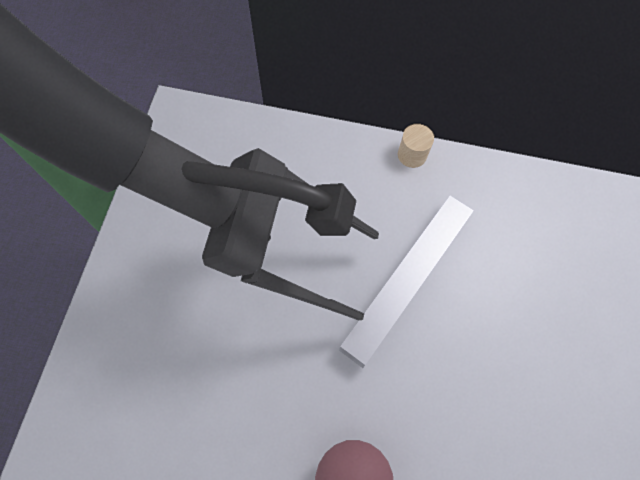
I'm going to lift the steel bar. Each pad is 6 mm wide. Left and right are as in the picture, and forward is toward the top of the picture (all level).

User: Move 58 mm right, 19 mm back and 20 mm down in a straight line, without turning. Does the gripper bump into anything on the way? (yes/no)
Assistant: yes
